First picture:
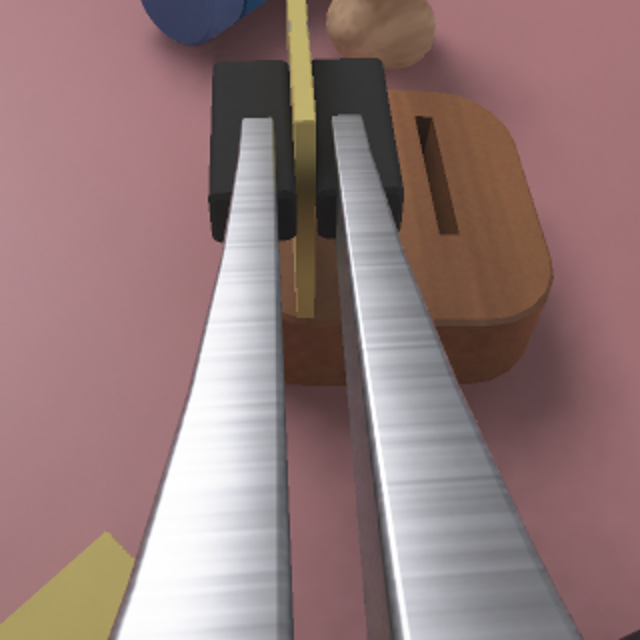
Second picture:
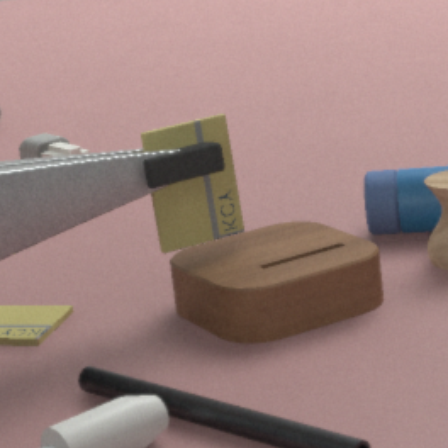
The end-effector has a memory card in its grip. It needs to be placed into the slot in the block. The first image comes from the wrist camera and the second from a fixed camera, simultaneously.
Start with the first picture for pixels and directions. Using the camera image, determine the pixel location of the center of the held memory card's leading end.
[301, 243]
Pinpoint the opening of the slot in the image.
[435, 172]
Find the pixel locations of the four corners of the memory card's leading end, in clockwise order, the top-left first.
[289, 177], [304, 176], [314, 318], [296, 319]
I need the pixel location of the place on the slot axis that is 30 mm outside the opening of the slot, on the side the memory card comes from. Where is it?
[480, 3]
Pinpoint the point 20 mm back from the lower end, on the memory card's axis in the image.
[300, 129]
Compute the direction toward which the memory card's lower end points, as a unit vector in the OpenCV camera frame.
[-0.04, 0.71, 0.70]
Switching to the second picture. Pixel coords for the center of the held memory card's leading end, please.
[203, 242]
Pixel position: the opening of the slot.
[302, 255]
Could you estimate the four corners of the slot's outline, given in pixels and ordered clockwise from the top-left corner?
[258, 266], [340, 243], [346, 245], [263, 268]
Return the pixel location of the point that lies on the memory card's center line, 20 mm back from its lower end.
[190, 168]
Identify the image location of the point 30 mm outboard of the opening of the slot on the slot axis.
[290, 142]
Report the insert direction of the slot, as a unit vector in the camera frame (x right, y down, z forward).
[0.13, 0.97, 0.21]
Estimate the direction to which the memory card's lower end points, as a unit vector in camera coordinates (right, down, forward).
[0.17, 0.98, 0.13]
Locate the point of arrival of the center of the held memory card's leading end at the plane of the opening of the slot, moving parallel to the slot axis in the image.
[204, 253]
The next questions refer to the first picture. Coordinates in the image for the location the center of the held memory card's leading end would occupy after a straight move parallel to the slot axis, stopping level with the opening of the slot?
[298, 259]
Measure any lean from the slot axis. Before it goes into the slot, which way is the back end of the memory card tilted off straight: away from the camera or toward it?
The back end is tilted 2° toward the camera.
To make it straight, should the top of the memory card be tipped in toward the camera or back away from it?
It should be tipped 2 degrees back away from the camera.
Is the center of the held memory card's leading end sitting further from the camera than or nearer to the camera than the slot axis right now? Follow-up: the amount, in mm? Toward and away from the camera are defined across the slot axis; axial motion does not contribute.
21.8 mm nearer
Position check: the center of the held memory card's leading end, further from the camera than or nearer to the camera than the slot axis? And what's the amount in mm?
21.8 mm nearer
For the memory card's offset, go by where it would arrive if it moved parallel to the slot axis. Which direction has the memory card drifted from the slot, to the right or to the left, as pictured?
It has drifted to the left.
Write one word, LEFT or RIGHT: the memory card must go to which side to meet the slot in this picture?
RIGHT
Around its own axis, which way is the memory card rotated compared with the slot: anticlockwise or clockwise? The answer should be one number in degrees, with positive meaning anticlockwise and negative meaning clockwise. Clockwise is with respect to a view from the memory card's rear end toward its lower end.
-1
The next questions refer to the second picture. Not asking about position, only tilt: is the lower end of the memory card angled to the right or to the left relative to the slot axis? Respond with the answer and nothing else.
right
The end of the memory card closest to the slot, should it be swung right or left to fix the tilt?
It should be swung left.
